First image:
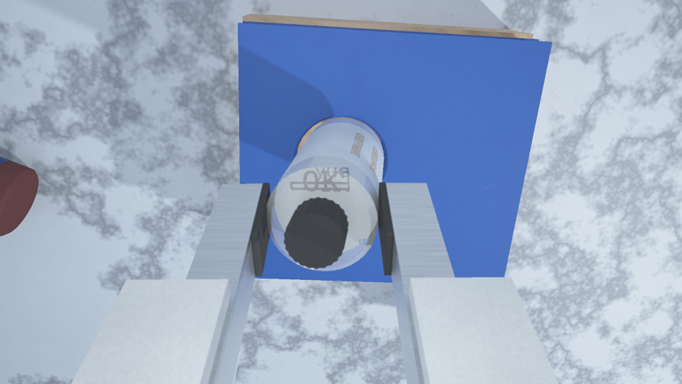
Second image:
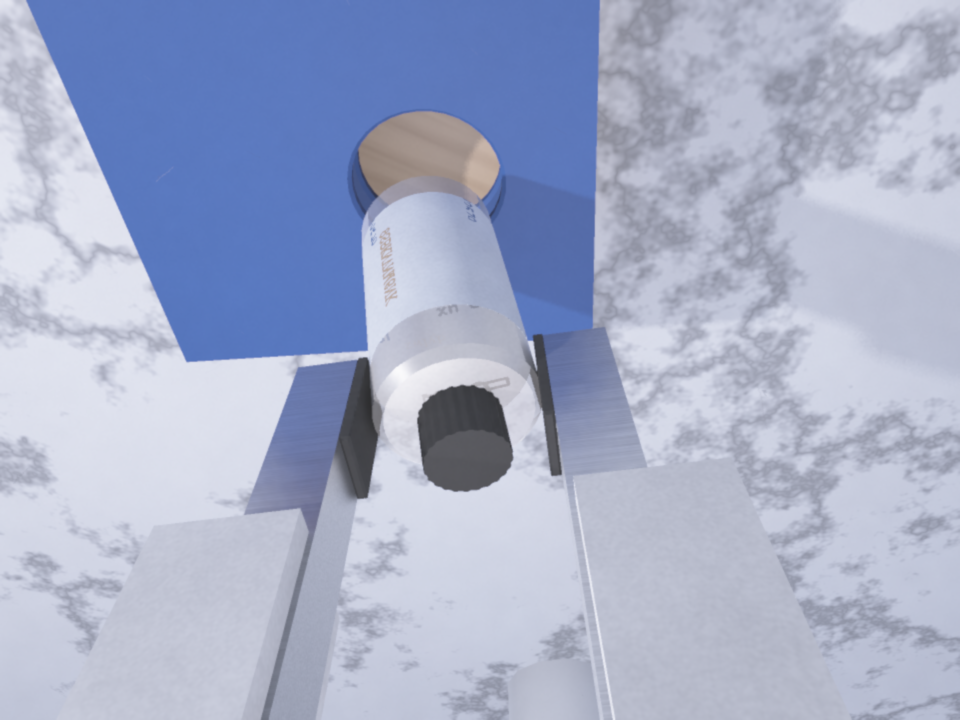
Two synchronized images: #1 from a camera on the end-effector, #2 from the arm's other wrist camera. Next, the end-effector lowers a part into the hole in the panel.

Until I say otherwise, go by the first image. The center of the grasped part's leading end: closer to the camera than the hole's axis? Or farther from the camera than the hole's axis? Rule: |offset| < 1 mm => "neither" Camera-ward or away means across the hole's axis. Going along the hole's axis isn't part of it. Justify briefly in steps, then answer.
The first image: leading end at (343, 156), hole at (341, 161)
The second image: leading end at (426, 231), hole at (426, 185)
Let g be the gap along the axis, d the offset away from the first image's camera, and s the offset to the right in the first image
s ≈ 1.5 mm
In the first image it looks -2.1 mm out along the axis: 0.31 g + 0.95 d - 0.01 s = -2.1
In the second image it looks 11.7 mm out along the axis: 0.48 g - 0.81 d + 0.35 s = 11.7
Solving: g = 12.6 mm, d = -6.3 mm
Final answer: closer
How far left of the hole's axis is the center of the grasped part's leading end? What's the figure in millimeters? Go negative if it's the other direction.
-1.5
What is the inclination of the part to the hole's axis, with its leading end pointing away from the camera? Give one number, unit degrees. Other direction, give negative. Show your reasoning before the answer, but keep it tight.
Leading end at (343, 156)
50 mm back along its center line: (328, 199)
If it were straight, that would be at (350, 201)
The difference has a component of 4.4 px closer to the camera
At about 2.76 px/mm, that's 4.4 / 2.76 = 1.6 mm
Its tail end leans asin(1.6 / 50) = 2° that way, so its leading end points farther from the camera
Final answer: 2
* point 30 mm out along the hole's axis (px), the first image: (343, 185)
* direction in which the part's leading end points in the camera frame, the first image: [0.11, -0.35, 0.93]
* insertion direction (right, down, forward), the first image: [-0.04, -0.37, 0.93]
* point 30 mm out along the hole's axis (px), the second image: (420, 246)
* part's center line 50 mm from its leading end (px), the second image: (448, 351)
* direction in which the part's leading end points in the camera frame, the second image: [-0.15, -0.65, 0.75]
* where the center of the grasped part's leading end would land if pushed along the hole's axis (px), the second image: (428, 206)
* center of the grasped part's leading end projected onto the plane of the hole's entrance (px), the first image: (342, 148)
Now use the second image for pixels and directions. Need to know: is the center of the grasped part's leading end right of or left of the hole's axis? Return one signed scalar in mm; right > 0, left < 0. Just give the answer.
1.1
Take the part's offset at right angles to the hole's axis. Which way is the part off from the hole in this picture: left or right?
right
